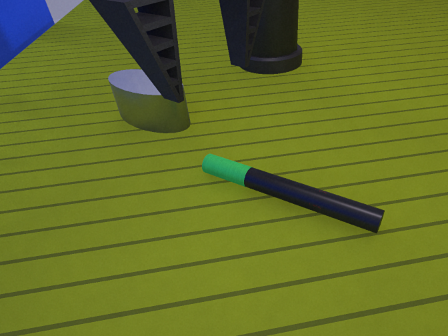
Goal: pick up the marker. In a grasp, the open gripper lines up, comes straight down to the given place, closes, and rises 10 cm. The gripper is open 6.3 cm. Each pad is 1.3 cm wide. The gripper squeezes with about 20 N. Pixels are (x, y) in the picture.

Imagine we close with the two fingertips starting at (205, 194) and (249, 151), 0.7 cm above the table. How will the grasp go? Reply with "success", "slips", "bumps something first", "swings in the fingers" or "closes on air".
success
